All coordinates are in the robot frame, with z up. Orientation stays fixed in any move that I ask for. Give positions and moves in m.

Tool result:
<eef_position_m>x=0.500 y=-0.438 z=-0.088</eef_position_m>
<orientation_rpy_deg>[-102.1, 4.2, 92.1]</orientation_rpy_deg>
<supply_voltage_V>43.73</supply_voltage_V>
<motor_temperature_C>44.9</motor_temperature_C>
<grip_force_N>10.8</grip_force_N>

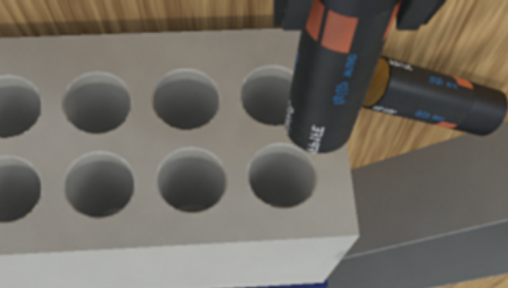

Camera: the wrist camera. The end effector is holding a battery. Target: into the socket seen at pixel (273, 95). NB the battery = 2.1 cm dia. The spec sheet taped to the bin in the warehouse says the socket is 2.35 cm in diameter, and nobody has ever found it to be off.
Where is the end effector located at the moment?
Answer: x=0.500 y=-0.438 z=-0.088
